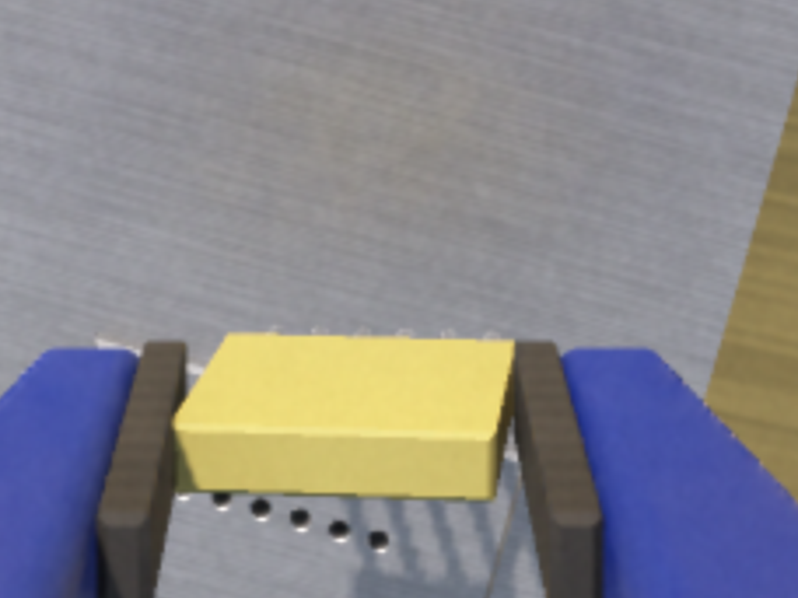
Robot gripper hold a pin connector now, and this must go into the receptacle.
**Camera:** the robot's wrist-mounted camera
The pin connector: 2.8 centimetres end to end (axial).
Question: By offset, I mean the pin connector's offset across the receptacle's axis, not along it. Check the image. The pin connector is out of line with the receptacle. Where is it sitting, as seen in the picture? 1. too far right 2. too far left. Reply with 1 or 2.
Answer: 1
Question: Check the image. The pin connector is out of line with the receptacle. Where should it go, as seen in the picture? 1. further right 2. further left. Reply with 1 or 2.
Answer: 2
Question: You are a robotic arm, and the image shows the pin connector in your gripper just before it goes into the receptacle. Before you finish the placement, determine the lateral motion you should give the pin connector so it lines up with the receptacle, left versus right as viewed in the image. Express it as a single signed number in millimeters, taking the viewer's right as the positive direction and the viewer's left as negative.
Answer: -4.2 mm
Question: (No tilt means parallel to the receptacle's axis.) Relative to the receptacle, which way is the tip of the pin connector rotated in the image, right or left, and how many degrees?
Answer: Right, 3.6 degrees
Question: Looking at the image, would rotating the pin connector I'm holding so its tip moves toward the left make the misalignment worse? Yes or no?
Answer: No
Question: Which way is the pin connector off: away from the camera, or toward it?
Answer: toward
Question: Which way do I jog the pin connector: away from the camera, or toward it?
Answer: away
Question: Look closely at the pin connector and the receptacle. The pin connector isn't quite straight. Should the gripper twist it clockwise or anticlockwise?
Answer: clockwise
